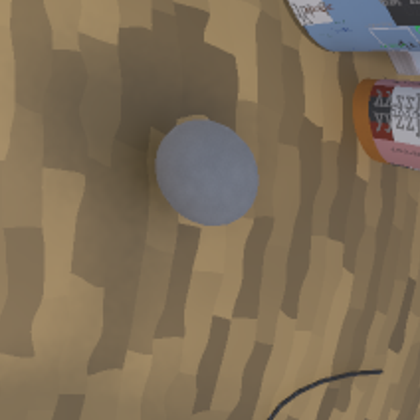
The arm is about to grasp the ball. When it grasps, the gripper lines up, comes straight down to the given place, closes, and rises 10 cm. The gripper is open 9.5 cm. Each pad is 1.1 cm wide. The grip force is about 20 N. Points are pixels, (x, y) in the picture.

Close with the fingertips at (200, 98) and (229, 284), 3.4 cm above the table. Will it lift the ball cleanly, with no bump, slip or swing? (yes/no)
yes
